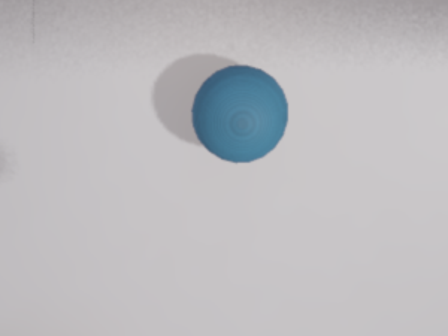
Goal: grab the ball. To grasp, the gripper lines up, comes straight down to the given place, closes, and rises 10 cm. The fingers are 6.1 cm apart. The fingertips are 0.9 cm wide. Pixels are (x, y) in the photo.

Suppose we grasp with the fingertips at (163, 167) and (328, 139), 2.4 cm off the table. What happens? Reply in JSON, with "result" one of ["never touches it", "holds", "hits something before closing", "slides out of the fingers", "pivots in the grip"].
{"result": "slides out of the fingers"}
